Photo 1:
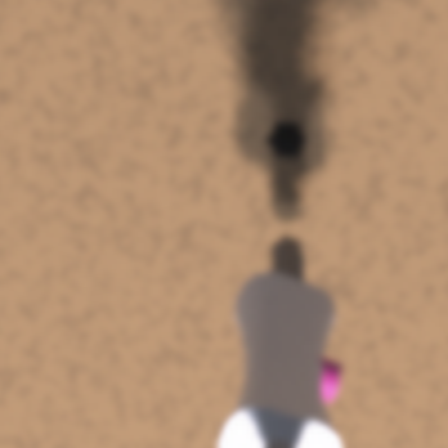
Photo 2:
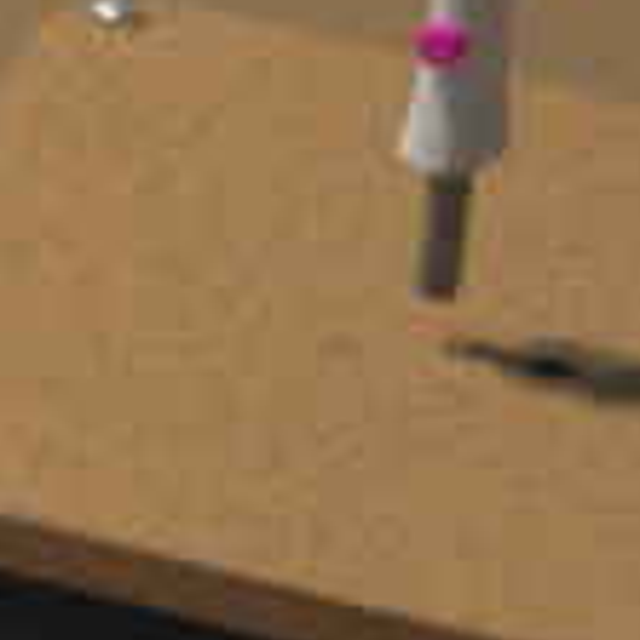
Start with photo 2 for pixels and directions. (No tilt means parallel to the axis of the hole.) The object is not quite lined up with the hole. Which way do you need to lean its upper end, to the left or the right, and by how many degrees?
To the right, 2°

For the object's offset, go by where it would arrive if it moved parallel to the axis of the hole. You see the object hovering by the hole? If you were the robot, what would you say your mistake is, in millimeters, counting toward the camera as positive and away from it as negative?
-1.0 mm

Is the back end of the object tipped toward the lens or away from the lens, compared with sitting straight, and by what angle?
Toward the lens, 3°

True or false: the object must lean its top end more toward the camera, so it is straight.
False

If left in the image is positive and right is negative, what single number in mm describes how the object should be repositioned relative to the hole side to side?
-9.9 mm

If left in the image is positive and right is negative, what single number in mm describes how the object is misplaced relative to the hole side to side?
+9.9 mm
